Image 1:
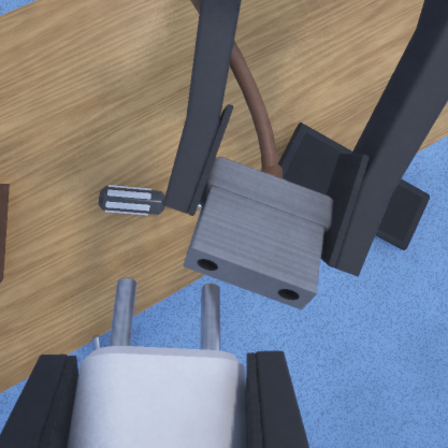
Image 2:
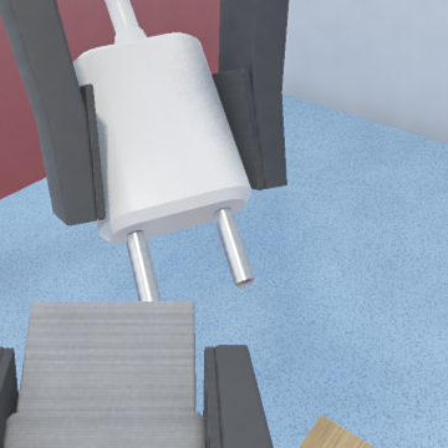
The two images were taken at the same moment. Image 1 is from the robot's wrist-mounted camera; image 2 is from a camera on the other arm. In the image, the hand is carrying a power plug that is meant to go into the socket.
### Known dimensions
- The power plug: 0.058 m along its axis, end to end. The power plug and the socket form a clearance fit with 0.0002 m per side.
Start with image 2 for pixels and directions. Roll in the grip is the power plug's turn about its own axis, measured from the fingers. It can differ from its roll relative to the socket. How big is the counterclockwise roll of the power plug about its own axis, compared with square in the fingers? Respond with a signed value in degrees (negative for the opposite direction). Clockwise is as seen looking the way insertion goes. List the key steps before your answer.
Across its tip, its midline runs from (142,314) to (255,281)
Square in the fingers, that would run from (143,311) to (252,284)
So it's rolled about 12° clockwise
So: -12

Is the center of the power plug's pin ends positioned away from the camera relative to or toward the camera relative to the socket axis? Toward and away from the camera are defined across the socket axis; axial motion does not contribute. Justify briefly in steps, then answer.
Image 2: tip at (199,297), socket at (114,306)
Image 1: tip at (169,283), socket at (248,279)
Let g be the gap along the axis, d the offset away from image 2's camera, and s the offset to the right in image 2
s ≈ 16.0 mm
In image 2 it looks 1.8 mm out along the axis: 0.98 g - 0.17 d + 0.01 s = 1.8
In image 1 it looks 5.0 mm out along the axis: 0.9 g + 0.43 d - 0.07 s = 5.0
Solving: g = 3.0 mm, d = 7.9 mm
So: away

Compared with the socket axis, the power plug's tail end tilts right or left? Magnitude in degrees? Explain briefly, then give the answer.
Tip at (199,297)
50 mm back along its center line: (141,81)
If it were straight, that would be at (195,75)
The difference has a component of 53.6 px left
At about 4.11 px/mm, that's 53.6 / 4.11 = 13.0 mm
Its tail end leans asin(13.0 / 50) = 15° that way, so its tip points right
So: 15 degrees left
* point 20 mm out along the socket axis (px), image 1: (226,377)
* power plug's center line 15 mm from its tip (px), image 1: (165,355)
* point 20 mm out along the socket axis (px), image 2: (120,197)
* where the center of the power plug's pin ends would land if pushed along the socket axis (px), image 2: (200,315)
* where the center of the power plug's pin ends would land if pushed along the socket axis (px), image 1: (173,270)

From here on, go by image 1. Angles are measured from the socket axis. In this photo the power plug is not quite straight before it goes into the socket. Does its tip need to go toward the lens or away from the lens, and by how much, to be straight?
Away from the lens, 2°

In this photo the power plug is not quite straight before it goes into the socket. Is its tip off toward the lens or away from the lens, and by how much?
Toward the lens, 2°

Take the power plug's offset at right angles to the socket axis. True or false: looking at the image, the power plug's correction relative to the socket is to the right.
True

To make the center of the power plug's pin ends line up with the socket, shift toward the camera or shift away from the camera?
toward

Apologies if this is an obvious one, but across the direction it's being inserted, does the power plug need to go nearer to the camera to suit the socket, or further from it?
nearer
